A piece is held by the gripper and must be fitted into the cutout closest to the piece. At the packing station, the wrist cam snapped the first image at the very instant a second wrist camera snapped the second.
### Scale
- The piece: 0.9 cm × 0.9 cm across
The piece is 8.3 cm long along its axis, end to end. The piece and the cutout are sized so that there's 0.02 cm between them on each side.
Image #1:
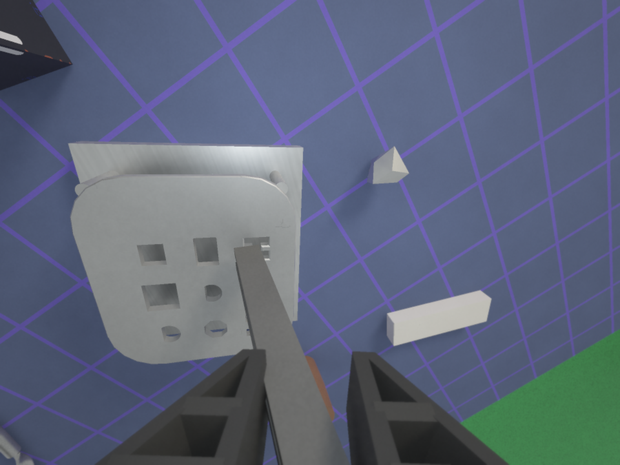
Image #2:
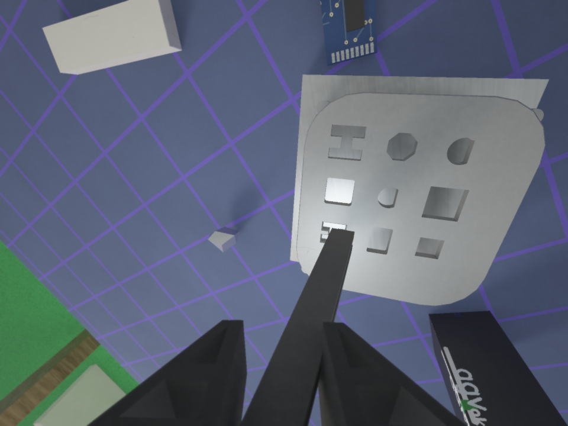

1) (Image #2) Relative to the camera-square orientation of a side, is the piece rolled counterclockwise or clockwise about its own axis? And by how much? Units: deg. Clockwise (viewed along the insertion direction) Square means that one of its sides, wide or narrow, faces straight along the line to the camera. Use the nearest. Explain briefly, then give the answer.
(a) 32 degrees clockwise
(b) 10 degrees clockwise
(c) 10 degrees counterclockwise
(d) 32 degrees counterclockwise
Across its tip, its midline runs from [330, 237] to [353, 241]
Square to the camera, that would run from [331, 235] to [352, 243]
So it's rolled about 10° counterclockwise
Final answer: c
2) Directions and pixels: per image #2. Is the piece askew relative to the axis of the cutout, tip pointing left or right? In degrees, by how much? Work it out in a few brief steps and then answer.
Tip at [341, 239]
50 mm back along its center line: [309, 332]
If it were straight, that would be at [336, 340]
The difference has a component of 27.3 px left
At about 4.35 px/mm, that's 27.3 / 4.35 = 6.3 mm
Its rear end leans asin(6.3 / 50) = 7° that way, so its tip points right
Final answer: 7 degrees right
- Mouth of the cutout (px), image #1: [256, 249]
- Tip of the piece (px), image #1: [247, 256]
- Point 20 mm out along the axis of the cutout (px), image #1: [259, 276]
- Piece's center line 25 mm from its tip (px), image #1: [259, 295]
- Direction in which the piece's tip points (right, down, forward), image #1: [-0.32, -0.41, 0.85]
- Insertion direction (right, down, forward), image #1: [-0.20, -0.41, 0.89]
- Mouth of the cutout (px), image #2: [333, 233]
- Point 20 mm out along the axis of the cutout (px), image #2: [329, 259]
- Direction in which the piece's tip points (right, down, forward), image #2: [0.37, -0.38, 0.85]
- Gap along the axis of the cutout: 4.6 mm
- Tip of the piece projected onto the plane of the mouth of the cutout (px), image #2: [342, 234]
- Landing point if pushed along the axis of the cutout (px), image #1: [247, 251]
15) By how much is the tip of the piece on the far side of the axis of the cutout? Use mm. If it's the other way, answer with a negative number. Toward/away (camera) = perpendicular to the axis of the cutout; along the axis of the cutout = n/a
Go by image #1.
0.5
